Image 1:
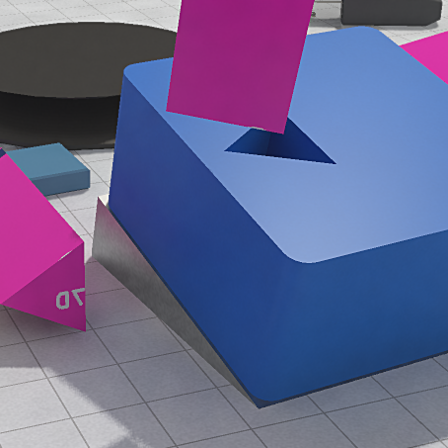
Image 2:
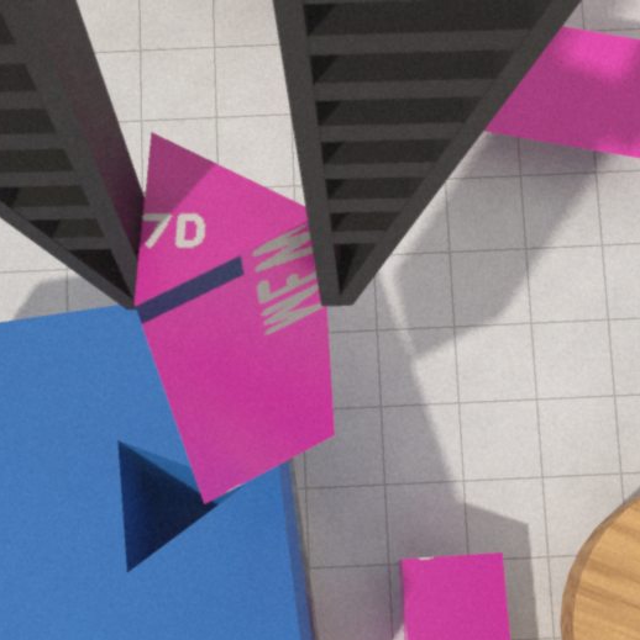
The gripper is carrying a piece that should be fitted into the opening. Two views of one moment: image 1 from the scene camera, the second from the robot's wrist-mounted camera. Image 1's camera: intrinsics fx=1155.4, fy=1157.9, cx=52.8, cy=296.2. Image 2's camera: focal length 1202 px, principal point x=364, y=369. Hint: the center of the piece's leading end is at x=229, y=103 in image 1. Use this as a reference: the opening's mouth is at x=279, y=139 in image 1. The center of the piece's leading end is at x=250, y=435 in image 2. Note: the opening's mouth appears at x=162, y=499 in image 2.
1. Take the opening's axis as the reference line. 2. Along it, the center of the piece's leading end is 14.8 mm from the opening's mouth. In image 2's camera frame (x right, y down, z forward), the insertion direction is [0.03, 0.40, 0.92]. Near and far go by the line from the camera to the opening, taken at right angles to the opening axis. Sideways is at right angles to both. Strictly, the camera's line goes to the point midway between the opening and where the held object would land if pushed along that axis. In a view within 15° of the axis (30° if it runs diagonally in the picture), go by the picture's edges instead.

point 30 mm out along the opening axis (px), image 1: x=307, y=16
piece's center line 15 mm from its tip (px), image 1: x=241, y=40
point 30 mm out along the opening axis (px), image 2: x=125, y=440
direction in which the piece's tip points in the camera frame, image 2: [0.00, 0.45, 0.89]
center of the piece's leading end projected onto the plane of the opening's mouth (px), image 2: x=260, y=464
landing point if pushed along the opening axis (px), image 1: x=217, y=163
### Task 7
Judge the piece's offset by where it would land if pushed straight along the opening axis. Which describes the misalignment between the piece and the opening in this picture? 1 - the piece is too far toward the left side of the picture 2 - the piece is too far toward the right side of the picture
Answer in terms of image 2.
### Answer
2
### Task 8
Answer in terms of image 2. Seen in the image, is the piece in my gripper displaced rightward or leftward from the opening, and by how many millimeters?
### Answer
Rightward, 18 mm
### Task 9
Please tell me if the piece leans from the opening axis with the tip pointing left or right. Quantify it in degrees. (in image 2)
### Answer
left, 3°
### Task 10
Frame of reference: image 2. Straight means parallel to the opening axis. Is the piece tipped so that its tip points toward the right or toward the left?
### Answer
Its tip points toward the left.
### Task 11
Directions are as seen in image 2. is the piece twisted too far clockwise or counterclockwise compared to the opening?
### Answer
clockwise
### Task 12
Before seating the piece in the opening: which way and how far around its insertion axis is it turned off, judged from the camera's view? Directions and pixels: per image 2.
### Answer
clockwise 8°
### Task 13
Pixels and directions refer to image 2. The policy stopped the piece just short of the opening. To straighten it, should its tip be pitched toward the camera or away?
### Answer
Its tip should be pitched away from the camera.
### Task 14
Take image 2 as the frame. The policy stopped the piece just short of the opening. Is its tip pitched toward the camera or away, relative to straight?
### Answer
Its tip is pitched toward the camera.
